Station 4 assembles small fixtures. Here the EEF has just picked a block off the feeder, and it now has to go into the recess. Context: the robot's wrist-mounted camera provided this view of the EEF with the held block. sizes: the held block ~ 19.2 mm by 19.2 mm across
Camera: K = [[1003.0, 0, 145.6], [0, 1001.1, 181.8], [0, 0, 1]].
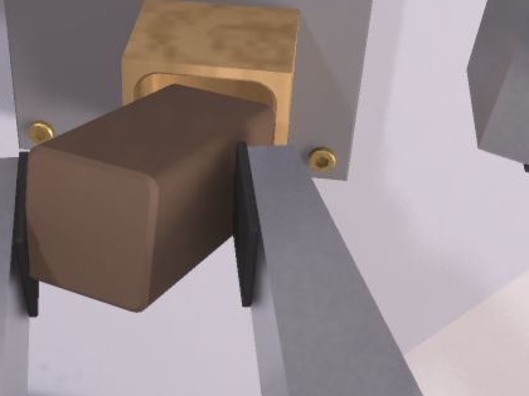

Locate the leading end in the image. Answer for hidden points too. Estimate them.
(214, 148)
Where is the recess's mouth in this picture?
(203, 136)
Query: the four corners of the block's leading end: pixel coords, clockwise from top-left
(171, 85), (272, 108), (258, 212), (161, 186)
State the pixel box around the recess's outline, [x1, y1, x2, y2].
[136, 73, 274, 196]
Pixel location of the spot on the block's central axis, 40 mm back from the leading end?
(89, 227)
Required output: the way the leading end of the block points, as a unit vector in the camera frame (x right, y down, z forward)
[0.46, -0.28, 0.84]
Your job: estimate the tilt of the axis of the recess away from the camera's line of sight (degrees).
35°
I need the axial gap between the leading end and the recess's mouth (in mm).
10.0 mm
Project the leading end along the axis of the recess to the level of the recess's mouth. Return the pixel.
(222, 115)
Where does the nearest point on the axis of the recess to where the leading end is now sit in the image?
(195, 170)
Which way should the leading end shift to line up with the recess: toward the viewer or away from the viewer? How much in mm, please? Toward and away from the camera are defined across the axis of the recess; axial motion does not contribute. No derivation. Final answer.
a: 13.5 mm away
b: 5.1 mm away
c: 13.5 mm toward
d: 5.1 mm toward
b
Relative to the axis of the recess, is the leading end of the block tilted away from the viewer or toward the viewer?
Away
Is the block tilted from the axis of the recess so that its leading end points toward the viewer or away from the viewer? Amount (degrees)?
Away, 14°
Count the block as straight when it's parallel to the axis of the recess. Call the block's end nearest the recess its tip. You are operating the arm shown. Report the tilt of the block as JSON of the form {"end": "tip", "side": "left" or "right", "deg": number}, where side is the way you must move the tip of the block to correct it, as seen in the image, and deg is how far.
{"end": "tip", "side": "left", "deg": 20}
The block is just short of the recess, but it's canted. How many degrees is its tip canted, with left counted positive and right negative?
-20°
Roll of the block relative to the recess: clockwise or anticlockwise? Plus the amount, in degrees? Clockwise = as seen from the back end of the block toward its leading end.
0°
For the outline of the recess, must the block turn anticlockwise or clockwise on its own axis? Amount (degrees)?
0°
